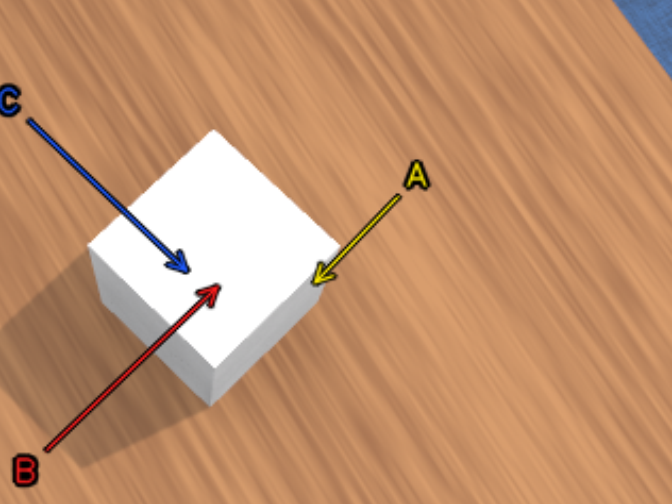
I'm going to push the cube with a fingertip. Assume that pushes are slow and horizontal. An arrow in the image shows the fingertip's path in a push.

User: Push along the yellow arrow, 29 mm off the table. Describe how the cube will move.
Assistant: It slides, and turns clockwise by about 25° (seen from above).
